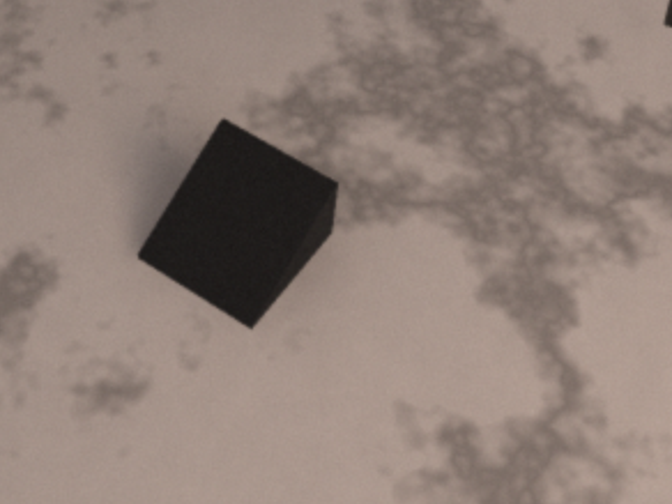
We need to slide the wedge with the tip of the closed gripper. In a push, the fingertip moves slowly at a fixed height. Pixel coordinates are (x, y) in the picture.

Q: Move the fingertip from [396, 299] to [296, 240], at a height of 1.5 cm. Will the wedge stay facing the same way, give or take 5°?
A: Yes
